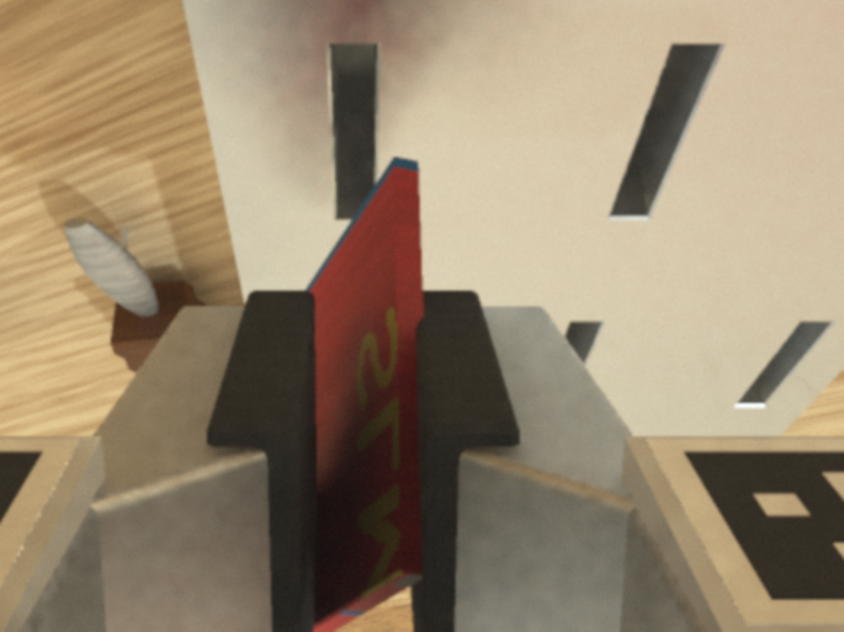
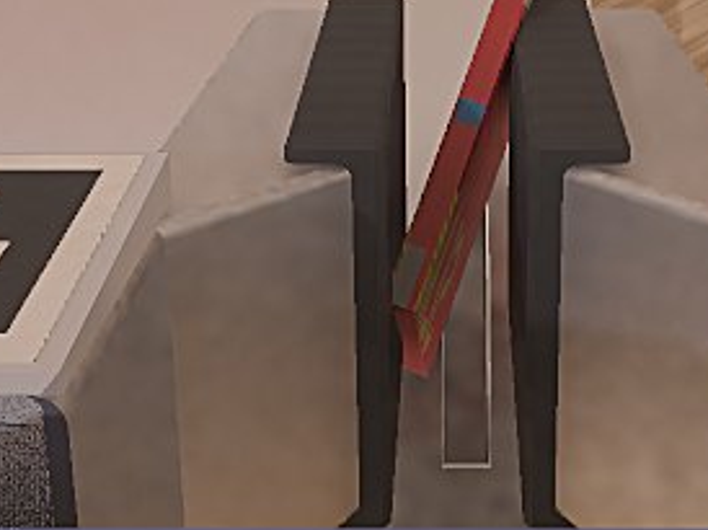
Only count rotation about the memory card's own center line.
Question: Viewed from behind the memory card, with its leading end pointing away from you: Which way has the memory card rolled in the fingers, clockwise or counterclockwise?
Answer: Clockwise

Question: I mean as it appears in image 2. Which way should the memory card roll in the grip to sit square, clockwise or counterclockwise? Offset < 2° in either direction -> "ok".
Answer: Counterclockwise
